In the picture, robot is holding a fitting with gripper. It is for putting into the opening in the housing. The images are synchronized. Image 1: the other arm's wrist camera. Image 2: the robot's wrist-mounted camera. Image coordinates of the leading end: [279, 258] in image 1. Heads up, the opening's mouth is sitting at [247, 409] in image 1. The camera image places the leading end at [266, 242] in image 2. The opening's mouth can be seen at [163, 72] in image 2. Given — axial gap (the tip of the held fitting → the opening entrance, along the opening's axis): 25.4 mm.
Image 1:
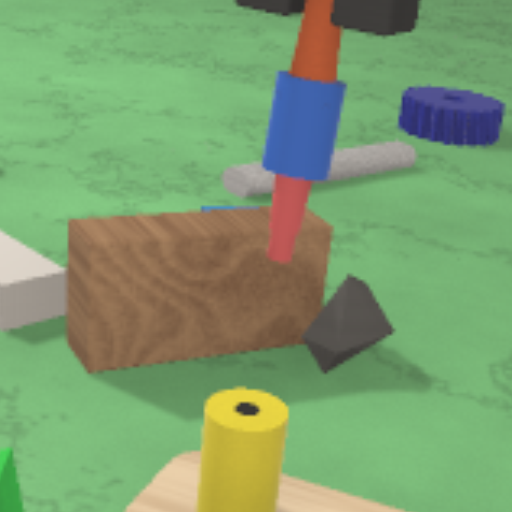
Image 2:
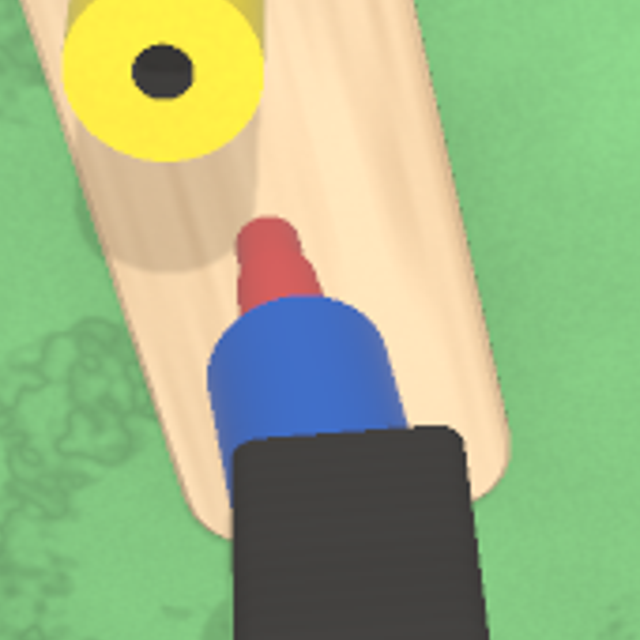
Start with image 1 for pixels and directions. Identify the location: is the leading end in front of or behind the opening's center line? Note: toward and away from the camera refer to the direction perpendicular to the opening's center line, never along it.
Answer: Behind

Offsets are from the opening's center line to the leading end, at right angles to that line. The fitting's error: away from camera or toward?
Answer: Away from the camera.

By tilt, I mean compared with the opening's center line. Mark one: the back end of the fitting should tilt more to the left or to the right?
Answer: left

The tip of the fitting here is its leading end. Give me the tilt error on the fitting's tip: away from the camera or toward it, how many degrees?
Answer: Toward the camera, 6.3°

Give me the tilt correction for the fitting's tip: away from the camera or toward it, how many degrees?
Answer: Away from the camera, 6.3°
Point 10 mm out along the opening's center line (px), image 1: [252, 358]
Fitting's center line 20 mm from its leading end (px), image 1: [301, 138]
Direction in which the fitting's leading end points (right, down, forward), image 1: [-0.17, 0.91, 0.38]
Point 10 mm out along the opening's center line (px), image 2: [158, 143]
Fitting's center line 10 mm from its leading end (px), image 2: [287, 329]
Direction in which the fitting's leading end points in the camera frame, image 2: [-0.15, -0.65, 0.75]
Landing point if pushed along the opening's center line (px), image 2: [267, 50]
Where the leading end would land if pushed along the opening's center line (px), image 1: [263, 390]

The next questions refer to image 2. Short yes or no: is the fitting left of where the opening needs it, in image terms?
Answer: No
